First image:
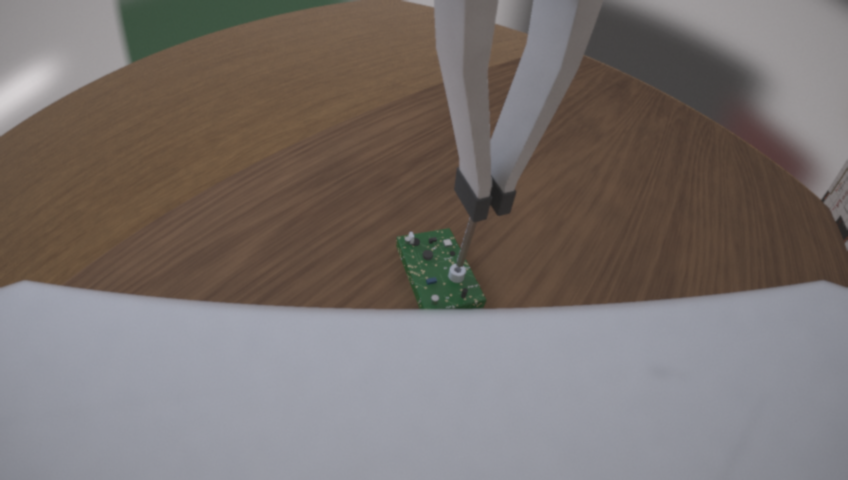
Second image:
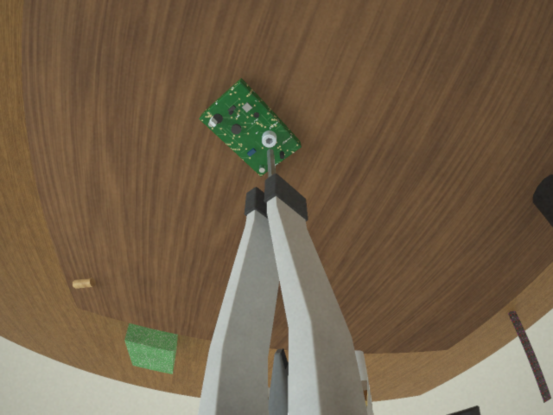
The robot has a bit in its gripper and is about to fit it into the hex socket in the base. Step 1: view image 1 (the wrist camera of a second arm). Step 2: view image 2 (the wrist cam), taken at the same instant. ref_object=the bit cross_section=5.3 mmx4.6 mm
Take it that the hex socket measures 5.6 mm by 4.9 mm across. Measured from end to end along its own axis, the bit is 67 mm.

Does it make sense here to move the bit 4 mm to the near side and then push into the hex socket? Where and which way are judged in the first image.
Not yet. That move goes the wrong way. Move the bit 4 mm to the far side. Then push it straight in.
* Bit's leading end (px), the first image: (459,264)
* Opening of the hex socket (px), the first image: (458,269)
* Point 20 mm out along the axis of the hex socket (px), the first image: (463,249)
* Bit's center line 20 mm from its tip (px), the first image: (466,243)
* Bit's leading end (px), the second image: (270,151)
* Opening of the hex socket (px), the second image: (269,141)
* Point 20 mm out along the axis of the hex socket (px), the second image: (269,154)
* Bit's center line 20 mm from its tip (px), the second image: (271,165)
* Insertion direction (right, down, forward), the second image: [-0.03, -0.64, 0.77]
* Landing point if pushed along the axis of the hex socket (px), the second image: (270,145)
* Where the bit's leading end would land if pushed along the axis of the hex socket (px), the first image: (457,273)
